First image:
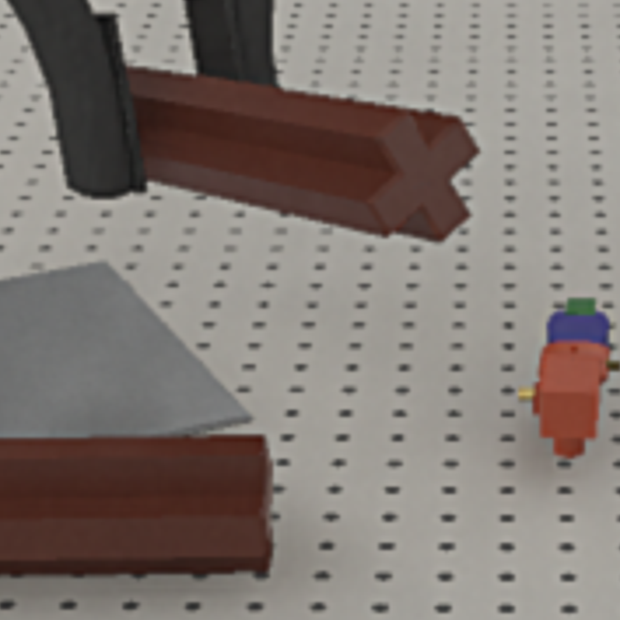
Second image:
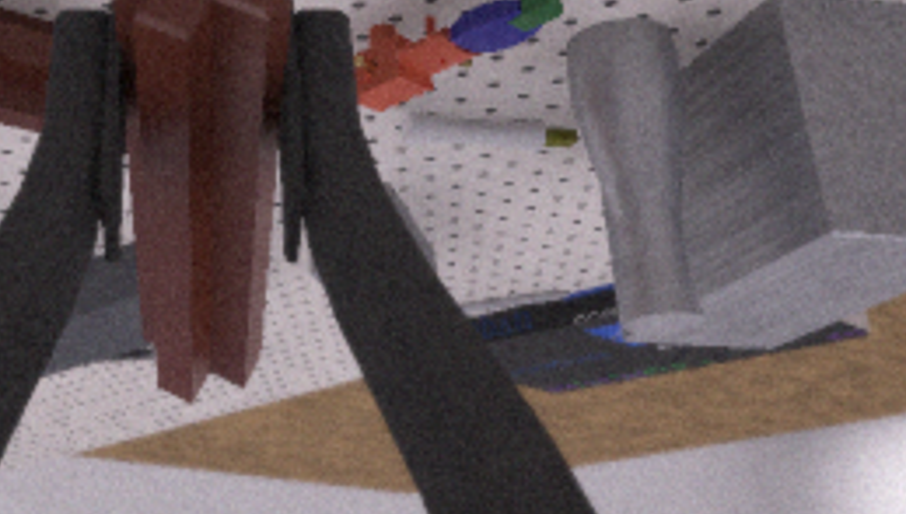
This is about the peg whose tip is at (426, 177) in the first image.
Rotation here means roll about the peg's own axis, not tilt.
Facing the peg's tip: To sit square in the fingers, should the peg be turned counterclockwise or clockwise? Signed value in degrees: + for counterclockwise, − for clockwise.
-27

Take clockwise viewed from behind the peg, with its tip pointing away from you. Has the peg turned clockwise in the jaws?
yes
